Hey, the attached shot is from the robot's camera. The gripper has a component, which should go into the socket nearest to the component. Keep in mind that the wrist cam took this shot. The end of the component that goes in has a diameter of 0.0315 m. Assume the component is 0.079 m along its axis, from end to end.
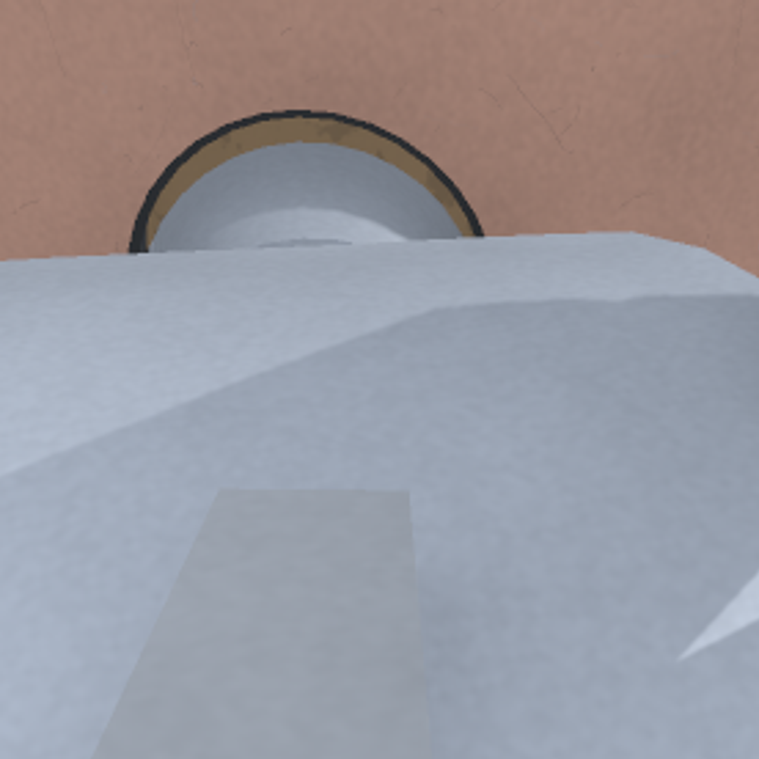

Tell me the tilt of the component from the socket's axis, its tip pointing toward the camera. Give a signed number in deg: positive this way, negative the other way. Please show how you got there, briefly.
If it were straight, the component would be seen about 32° from end-on
It's seen about 29° from end-on
Its tail end leans 32 - 29 = 3° toward the camera, so its tip points away from the camera
=> -3

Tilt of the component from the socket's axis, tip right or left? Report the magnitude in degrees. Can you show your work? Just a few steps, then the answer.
Tip at [313, 319]
20 mm back along its center line: [320, 448]
If it were straight, that would be at [306, 457]
The difference has a component of 13.9 px right
At about 12.07 px/mm, that's 13.9 / 12.07 = 1.2 mm
Its tail end leans asin(1.2 / 20) = 3° that way, so its tip points left
=> left, 3 degrees
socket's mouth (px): [314, 312]
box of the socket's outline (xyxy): [138, 125, 486, 455]
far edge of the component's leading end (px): [306, 455]
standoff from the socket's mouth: 1.2 mm
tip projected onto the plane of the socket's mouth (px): [314, 311]
